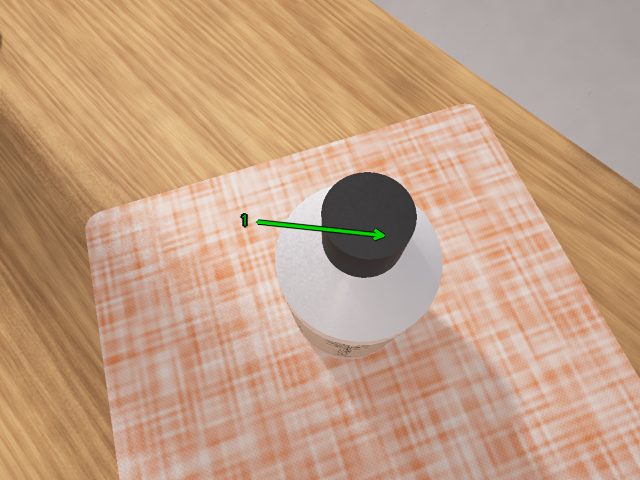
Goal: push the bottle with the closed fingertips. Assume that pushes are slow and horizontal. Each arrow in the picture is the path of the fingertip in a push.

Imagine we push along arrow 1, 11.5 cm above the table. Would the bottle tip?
Yes.
